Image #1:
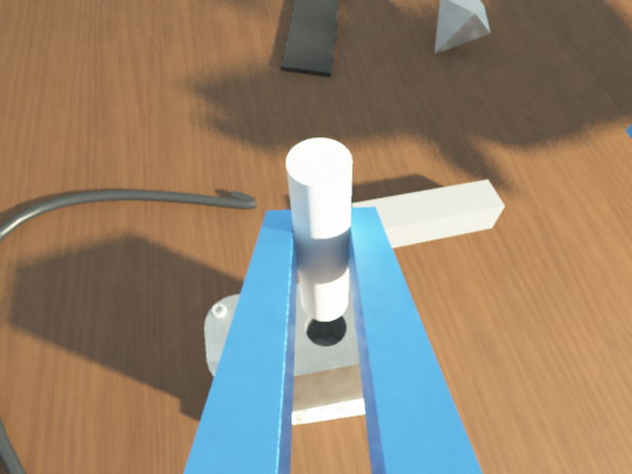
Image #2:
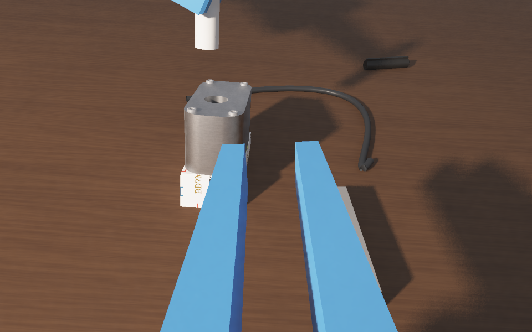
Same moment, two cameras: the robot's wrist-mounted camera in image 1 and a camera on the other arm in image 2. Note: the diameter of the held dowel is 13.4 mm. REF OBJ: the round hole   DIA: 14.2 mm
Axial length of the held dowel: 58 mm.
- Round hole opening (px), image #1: (325, 327)
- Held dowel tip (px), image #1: (324, 300)
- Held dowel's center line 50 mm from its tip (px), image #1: (319, 186)
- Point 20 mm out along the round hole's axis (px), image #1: (324, 298)
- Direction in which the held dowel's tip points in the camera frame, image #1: [0.03, 0.58, 0.81]
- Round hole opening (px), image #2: (216, 99)
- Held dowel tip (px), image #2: (206, 47)
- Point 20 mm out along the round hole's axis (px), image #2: (216, 65)
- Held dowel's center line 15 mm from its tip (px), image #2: (207, 19)
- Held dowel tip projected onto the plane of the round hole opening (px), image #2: (206, 98)
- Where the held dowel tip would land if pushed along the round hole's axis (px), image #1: (326, 343)

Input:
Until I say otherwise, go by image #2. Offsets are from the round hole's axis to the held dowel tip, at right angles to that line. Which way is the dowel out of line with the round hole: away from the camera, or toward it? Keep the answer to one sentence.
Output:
It is out of line away from the camera.
